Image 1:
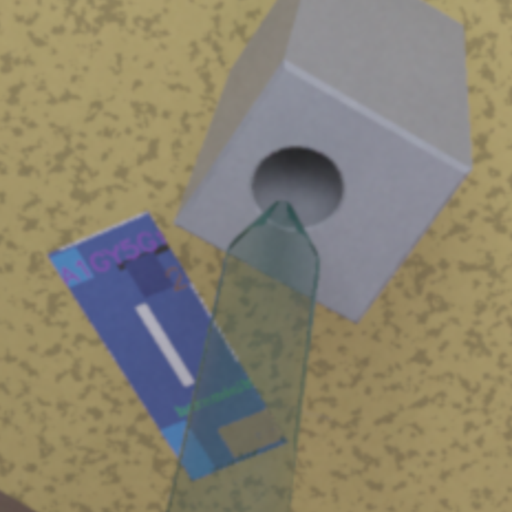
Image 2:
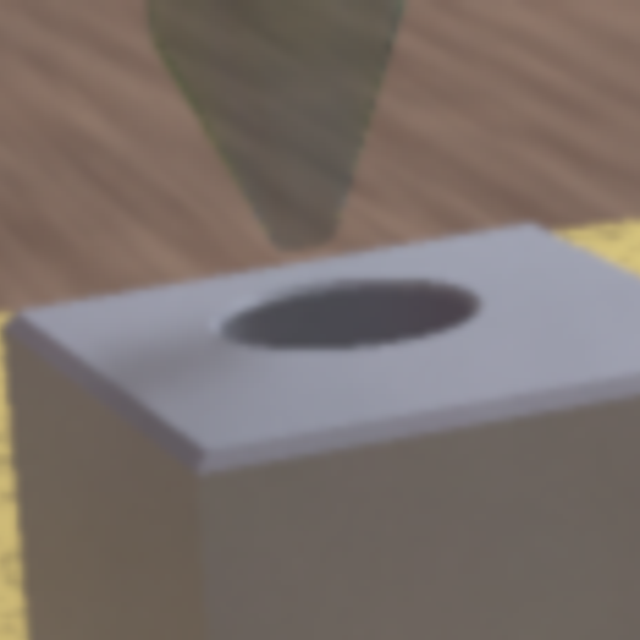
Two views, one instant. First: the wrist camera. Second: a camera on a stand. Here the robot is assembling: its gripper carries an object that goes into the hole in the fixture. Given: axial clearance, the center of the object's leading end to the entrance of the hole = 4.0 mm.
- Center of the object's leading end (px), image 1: [282, 209]
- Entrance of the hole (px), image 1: [297, 189]
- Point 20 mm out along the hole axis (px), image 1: [281, 267]
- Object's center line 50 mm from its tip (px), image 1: [230, 501]
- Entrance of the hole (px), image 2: [345, 313]
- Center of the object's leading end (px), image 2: [304, 240]
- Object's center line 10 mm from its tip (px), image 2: [281, 52]
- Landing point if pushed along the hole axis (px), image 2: [307, 314]
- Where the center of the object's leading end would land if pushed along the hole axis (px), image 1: [285, 195]
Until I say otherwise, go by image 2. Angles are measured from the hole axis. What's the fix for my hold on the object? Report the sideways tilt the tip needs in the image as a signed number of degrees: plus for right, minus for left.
-4°
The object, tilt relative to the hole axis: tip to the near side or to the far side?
Far side
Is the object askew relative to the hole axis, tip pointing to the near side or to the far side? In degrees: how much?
Far side, 5°
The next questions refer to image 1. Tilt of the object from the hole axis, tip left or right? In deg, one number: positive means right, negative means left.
-2
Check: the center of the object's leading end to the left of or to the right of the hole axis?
Left
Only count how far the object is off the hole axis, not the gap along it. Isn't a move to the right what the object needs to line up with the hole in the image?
Yes
